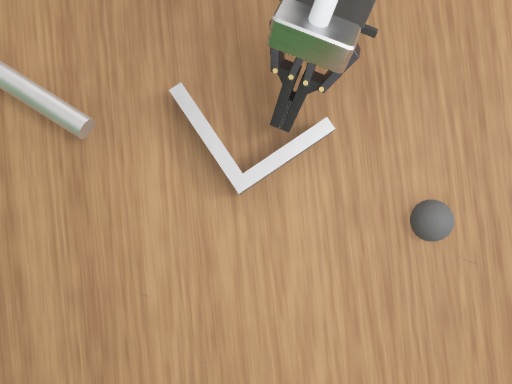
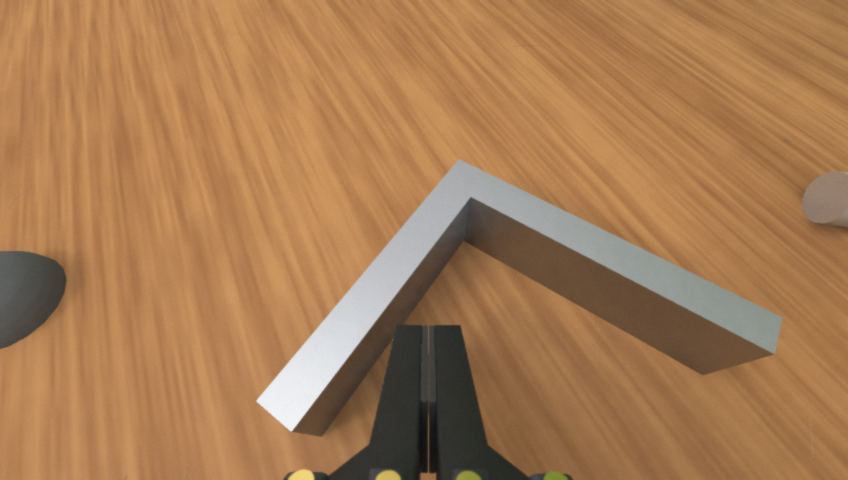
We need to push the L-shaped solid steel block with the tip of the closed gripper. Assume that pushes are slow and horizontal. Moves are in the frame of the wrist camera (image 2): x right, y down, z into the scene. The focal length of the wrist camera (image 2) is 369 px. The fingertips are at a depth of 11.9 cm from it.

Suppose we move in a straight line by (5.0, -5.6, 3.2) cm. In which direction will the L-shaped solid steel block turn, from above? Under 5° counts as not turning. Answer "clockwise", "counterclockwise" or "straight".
straight

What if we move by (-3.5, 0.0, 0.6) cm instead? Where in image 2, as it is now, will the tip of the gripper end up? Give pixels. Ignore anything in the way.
(325, 350)

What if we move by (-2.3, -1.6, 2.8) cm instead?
(368, 294)

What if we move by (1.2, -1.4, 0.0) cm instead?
(466, 312)

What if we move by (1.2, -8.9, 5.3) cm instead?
(453, 129)

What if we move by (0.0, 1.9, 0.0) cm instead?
(428, 414)

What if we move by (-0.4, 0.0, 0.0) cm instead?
(416, 357)
